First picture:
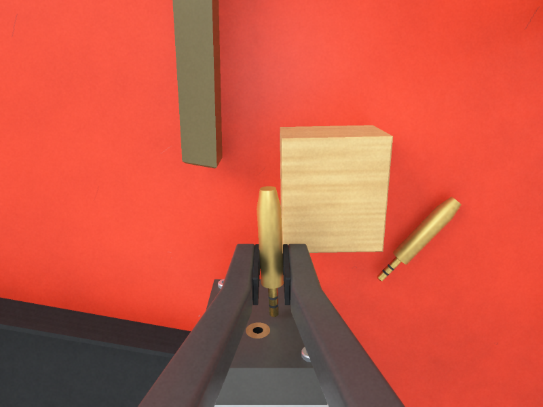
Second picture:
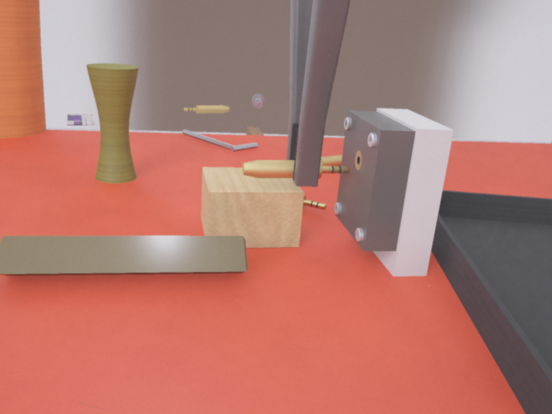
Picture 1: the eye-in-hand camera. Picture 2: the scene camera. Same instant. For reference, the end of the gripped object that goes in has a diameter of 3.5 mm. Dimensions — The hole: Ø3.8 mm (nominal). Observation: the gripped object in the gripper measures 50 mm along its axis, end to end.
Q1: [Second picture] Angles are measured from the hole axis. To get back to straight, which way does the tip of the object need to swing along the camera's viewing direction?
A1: Toward the camera
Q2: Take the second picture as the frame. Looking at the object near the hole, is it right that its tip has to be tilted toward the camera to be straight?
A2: Yes
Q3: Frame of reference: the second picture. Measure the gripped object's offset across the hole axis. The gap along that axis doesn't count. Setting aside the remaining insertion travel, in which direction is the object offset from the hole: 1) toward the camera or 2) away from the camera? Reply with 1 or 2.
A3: 2
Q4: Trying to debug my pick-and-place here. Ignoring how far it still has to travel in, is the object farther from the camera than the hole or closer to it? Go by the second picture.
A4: Farther
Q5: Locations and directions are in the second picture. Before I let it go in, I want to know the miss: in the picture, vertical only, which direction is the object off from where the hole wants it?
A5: Down
